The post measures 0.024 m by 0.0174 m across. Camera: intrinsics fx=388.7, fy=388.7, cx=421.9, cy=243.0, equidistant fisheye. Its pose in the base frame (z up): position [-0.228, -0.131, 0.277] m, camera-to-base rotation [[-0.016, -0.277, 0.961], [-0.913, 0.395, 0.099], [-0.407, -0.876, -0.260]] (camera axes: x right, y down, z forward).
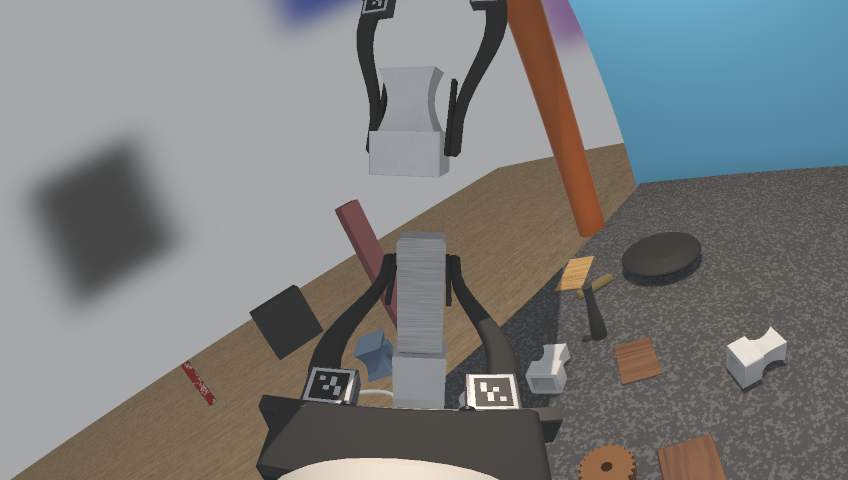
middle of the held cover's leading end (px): [410, 172]
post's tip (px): [422, 235]
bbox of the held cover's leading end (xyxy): [367, 169, 449, 177]
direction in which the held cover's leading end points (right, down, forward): [-0.02, 0.96, 0.29]
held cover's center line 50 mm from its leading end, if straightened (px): [412, 71]
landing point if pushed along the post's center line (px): [410, 234]

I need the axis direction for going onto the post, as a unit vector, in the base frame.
[0.00, 0.42, -0.91]

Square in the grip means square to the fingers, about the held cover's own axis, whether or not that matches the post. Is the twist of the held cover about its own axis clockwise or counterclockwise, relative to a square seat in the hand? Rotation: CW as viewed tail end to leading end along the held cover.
counterclockwise

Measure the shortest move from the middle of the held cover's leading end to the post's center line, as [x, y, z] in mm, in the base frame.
[-0.4, -5.6, -2.6]

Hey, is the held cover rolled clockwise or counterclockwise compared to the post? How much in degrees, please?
clockwise, 11°

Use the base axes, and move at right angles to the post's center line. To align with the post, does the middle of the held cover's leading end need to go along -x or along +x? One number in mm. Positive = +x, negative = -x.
-0.4

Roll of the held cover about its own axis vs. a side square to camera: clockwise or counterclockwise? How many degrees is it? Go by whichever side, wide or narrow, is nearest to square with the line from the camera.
clockwise, 16°
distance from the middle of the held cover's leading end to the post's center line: 6.2 mm
